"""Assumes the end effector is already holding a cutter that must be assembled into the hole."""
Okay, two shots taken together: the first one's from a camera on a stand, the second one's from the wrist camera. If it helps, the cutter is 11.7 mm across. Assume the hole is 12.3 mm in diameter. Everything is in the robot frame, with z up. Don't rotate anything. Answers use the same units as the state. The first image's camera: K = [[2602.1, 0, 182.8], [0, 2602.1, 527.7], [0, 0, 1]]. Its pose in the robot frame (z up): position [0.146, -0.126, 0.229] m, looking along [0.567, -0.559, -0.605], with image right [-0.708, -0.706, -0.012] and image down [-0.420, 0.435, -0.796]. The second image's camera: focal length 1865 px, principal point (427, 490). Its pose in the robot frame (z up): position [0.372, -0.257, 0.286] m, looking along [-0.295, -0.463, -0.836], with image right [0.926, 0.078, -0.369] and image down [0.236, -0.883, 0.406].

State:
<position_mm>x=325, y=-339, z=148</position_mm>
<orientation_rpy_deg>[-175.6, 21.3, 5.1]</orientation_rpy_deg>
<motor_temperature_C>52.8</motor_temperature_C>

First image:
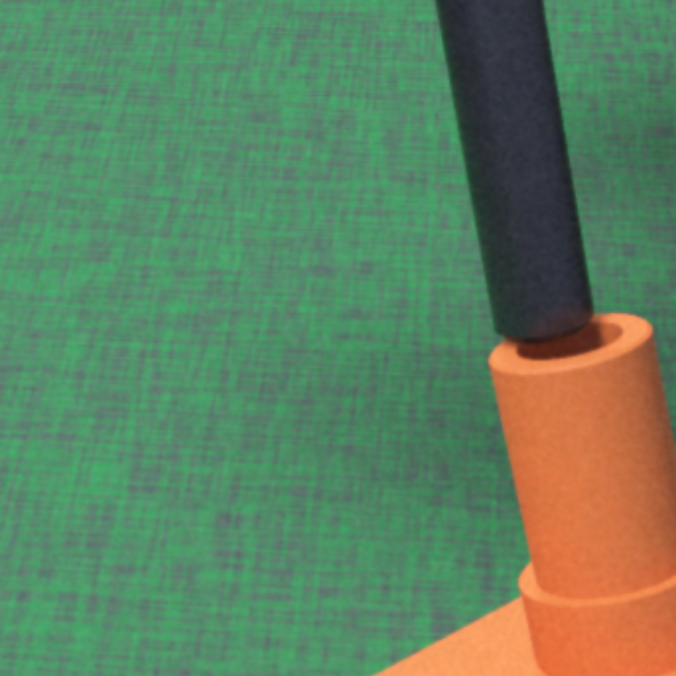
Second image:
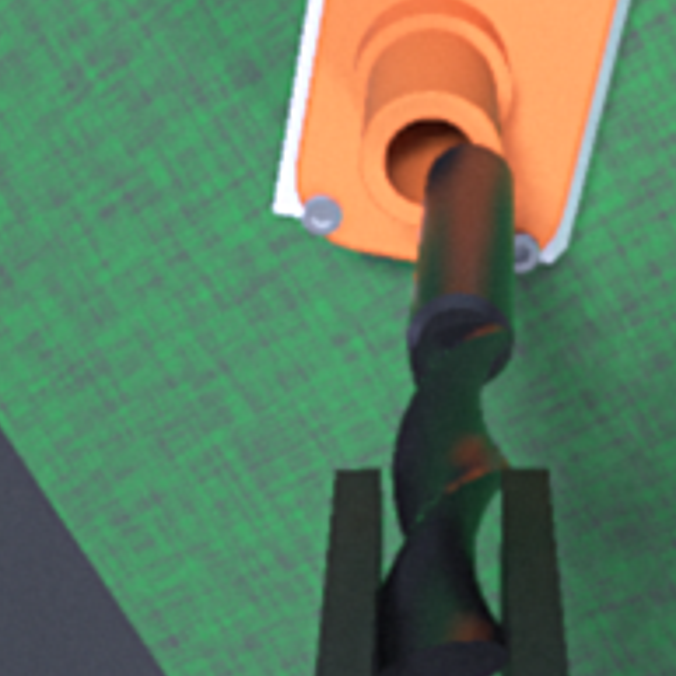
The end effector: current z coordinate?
148 mm
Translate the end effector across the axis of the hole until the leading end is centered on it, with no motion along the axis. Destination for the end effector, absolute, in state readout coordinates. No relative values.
x=320, y=-337, z=150
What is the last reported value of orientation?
[-175.6, 21.3, 5.1]
